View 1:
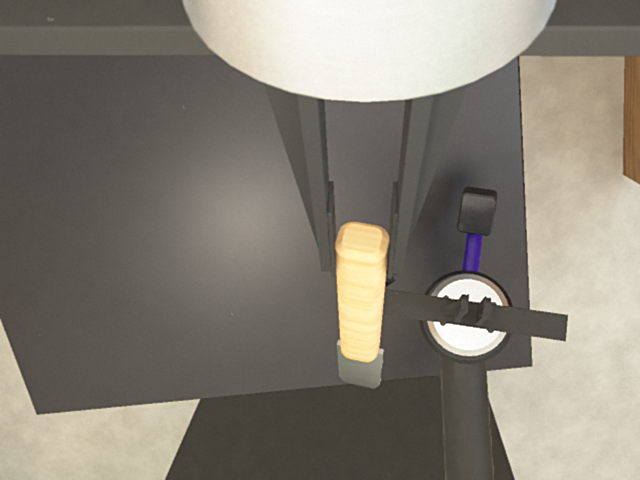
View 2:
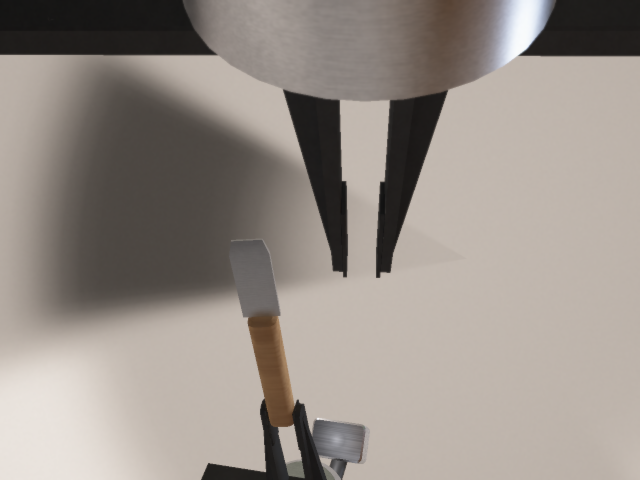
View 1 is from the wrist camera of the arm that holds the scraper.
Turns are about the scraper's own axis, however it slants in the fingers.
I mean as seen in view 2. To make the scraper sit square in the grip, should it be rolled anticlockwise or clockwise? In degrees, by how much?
10.9° clockwise
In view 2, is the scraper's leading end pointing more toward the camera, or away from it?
toward
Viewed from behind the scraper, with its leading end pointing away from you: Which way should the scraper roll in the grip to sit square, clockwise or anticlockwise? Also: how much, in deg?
10.9° anticlockwise
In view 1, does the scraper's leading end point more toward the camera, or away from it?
away
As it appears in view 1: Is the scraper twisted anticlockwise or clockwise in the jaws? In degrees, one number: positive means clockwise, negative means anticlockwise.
10.9
